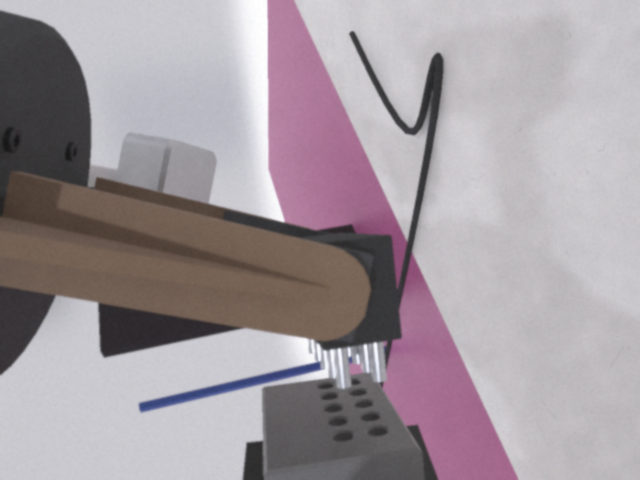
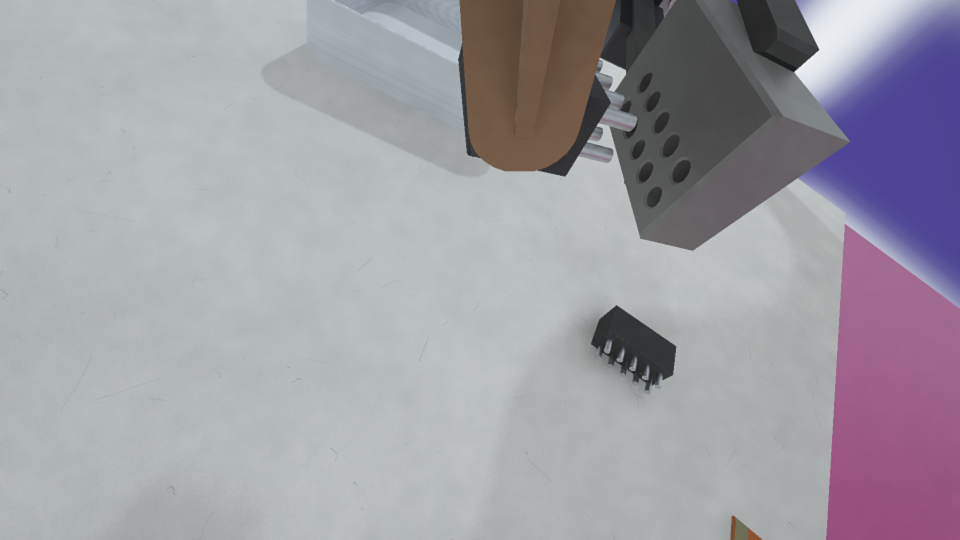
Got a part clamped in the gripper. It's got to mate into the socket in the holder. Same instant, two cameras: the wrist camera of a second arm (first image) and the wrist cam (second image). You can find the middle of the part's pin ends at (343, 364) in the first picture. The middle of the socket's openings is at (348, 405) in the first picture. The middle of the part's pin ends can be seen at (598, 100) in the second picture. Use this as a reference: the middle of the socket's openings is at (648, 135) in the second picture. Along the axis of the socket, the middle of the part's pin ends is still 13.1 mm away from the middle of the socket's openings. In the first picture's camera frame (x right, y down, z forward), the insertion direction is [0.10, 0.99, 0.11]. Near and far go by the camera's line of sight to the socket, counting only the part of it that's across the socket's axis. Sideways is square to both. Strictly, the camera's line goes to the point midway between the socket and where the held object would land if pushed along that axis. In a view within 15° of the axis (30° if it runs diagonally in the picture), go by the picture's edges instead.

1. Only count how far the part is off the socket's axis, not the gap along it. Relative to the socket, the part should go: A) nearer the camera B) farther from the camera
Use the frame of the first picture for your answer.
B

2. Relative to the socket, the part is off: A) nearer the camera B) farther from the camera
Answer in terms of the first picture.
A

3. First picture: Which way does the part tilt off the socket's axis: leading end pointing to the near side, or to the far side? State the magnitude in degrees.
4 degrees to the near side

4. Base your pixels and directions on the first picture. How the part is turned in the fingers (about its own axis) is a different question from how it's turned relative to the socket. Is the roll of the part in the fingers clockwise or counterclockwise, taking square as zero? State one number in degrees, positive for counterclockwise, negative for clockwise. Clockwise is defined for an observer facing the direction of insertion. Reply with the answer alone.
6
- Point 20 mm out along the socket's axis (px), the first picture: (341, 330)
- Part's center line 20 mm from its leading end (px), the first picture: (334, 283)
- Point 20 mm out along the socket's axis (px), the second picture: (574, 111)
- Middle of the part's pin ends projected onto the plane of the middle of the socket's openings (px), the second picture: (645, 116)
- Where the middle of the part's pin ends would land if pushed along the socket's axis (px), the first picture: (348, 415)

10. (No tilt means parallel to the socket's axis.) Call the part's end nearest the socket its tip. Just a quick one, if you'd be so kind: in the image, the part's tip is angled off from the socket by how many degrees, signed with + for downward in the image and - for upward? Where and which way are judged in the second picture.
-2°

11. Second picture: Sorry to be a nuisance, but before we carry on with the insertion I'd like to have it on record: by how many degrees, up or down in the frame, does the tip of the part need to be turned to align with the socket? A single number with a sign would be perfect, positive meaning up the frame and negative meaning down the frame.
-2°

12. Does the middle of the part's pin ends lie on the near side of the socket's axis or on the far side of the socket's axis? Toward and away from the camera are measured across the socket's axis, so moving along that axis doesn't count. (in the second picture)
Far side

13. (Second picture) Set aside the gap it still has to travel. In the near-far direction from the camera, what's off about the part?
It's too far from the camera.
